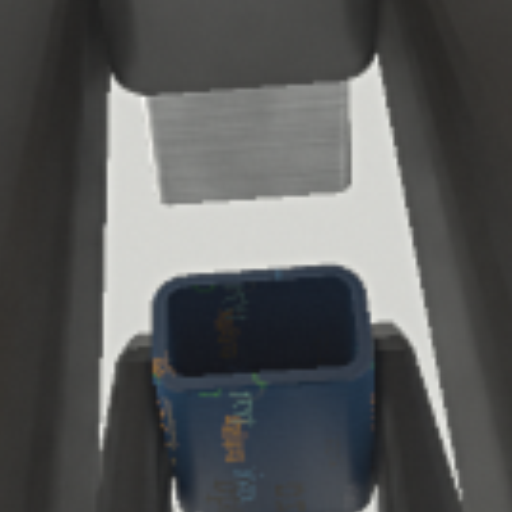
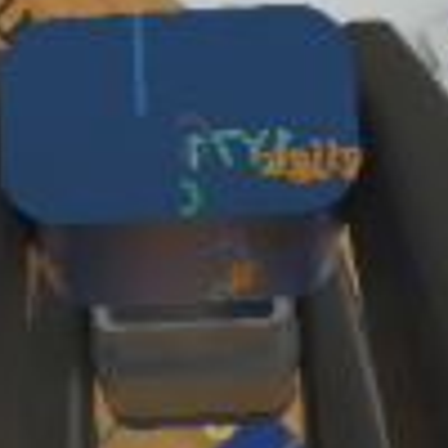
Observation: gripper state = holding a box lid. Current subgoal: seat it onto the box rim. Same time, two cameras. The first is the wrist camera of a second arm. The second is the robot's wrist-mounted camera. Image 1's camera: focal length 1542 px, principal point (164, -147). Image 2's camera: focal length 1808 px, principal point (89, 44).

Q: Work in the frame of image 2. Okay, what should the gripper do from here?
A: It's lined up and straight, so push it straight on.
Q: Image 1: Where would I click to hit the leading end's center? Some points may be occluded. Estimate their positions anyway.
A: (260, 325)
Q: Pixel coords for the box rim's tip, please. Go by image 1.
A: (250, 159)
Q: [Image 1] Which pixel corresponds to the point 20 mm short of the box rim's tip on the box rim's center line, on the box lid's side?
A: (259, 275)
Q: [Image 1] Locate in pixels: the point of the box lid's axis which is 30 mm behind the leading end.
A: (272, 460)
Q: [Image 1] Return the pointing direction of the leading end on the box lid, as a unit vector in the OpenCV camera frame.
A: [-0.09, -0.75, -0.66]
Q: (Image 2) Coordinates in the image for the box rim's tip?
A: (189, 279)
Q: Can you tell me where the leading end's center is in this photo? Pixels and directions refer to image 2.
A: (187, 216)
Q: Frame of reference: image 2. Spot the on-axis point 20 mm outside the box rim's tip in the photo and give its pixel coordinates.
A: (185, 233)
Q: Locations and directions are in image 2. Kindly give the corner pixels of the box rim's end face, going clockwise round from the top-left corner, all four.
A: (92, 238), (282, 228), (289, 322), (96, 331)
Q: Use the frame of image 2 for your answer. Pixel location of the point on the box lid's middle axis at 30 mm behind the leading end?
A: (176, 114)
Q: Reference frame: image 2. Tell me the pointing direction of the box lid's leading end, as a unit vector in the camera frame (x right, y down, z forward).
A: [0.08, 0.32, 0.94]
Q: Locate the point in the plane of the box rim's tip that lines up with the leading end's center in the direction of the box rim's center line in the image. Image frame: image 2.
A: (193, 286)
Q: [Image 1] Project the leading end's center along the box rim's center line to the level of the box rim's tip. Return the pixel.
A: (247, 164)
